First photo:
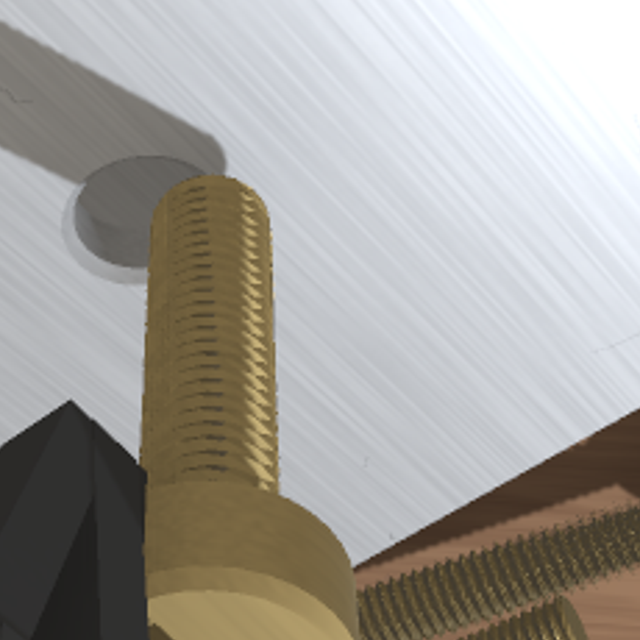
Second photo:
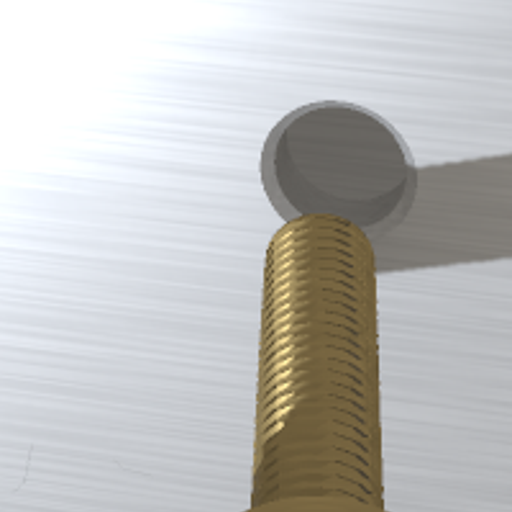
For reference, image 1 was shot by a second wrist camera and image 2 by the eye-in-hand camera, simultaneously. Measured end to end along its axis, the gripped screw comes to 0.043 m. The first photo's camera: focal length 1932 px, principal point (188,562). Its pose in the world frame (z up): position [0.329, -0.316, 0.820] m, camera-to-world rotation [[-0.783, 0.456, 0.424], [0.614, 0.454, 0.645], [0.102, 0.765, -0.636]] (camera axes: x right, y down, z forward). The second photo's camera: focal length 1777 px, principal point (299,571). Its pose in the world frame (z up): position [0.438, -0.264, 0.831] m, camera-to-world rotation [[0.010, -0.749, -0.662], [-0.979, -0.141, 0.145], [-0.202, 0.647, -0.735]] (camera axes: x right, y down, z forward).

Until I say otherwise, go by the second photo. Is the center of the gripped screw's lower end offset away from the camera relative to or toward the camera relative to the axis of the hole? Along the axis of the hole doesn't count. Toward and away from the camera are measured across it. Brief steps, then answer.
The second photo: tip at (319,259), hole at (338,175)
The first photo: tip at (211,224), hole at (145,222)
Let g be the gap along the axis, d the offset away from the second photo's camera, and s the offset to the right in the second photo
s ≈ 0.9 mm
In the second photo it looks 5.9 mm out along the axis: 0.51 g + 0.86 d - 0.01 s = 5.9
In the first photo it looks 0.7 mm out along the axis: 0.65 g - 0.21 d - 0.73 s = 0.7
Solving: g = 3.6 mm, d = 4.7 mm
=> Away
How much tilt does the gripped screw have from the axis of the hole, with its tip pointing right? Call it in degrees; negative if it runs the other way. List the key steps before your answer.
Tip at (319,259)
20 mm back along its center line: (317,431)
If it were straight, that would be at (257,426)
The difference has a component of 58.3 px right
At about 16.03 px/mm, that's 58.3 / 16.03 = 3.6 mm
Its rear end leans asin(3.6 / 20) = 10° that way, so its tip points left
=> -10
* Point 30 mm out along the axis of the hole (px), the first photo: (190,565)
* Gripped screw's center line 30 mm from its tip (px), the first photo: (208,524)
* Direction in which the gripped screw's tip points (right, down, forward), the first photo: [0.01, -0.66, 0.75]
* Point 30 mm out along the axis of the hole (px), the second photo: (241,426)
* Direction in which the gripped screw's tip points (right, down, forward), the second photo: [0.01, -0.66, 0.75]
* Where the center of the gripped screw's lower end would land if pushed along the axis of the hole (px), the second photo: (329,233)
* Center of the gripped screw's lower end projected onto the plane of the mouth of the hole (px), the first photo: (205,189)
